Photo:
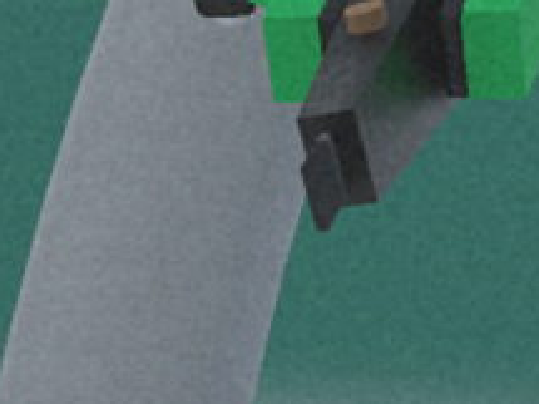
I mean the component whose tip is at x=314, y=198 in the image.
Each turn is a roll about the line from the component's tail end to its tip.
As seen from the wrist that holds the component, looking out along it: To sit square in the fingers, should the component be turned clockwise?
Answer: no

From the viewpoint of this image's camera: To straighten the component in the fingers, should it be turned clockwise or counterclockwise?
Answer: clockwise
